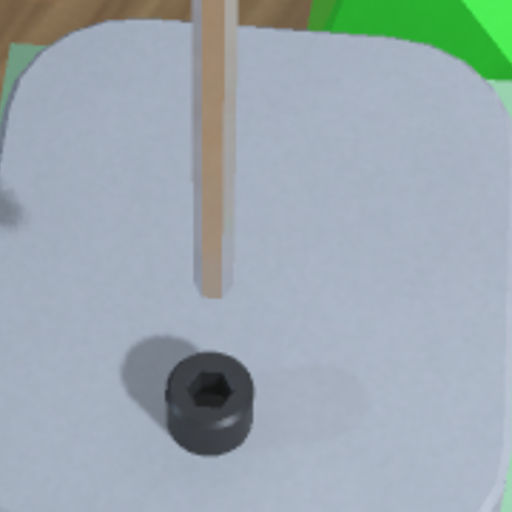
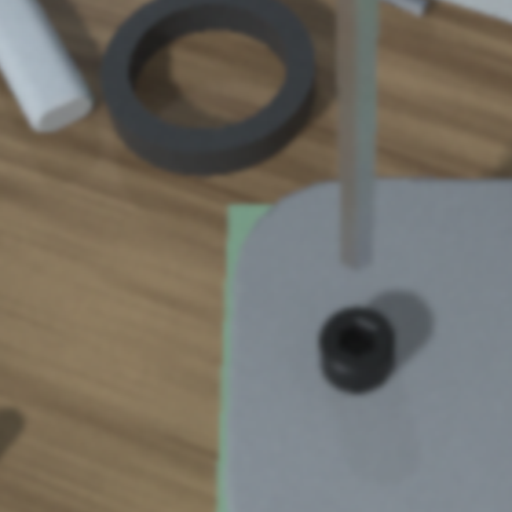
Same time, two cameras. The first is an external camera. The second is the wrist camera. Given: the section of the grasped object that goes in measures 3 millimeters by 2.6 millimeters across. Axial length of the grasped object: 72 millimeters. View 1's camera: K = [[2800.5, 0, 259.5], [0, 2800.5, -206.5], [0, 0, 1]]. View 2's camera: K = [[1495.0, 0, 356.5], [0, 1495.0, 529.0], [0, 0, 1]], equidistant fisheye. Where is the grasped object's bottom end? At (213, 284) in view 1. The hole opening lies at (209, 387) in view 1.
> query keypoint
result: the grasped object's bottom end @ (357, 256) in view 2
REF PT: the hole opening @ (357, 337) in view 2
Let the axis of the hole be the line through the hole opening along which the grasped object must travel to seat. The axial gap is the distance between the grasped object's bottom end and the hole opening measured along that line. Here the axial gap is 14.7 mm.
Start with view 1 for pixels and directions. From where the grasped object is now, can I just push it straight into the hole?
Yes. It's lined up and straight, so push it straight in.

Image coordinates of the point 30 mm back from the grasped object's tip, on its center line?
(214, 37)

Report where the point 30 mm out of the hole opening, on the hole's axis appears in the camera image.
(213, 165)

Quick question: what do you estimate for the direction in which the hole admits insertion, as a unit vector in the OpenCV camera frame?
[-0.02, 0.67, 0.74]

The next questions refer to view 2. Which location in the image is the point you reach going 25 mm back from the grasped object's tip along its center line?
(357, 67)

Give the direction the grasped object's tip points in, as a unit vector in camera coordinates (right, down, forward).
[0.00, 0.34, 0.94]

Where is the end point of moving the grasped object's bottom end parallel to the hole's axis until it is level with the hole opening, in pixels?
(357, 339)

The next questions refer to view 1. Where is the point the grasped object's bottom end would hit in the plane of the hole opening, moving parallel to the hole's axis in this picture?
(211, 387)
